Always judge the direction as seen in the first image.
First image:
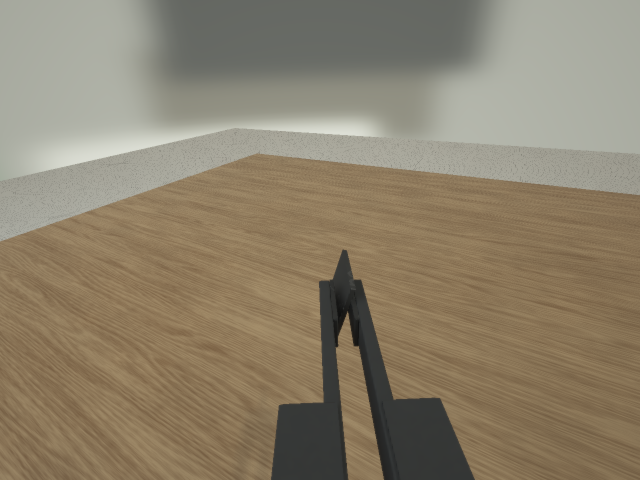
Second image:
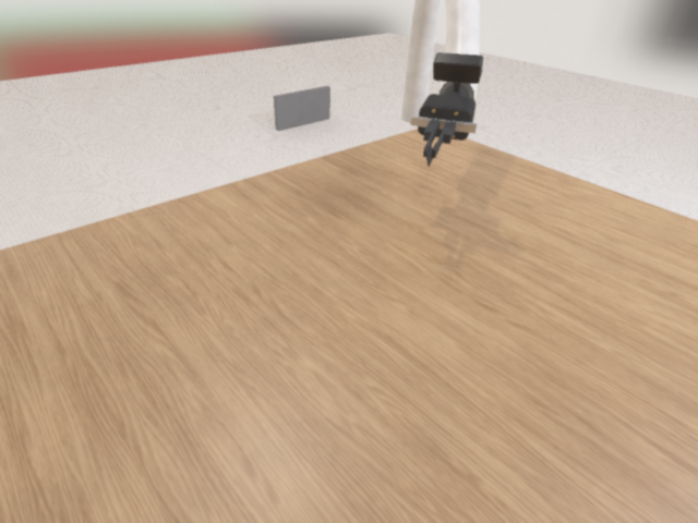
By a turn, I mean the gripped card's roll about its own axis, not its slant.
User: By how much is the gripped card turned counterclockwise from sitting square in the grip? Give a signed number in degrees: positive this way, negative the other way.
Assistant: -16.8
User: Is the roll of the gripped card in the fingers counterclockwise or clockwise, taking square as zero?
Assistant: Clockwise
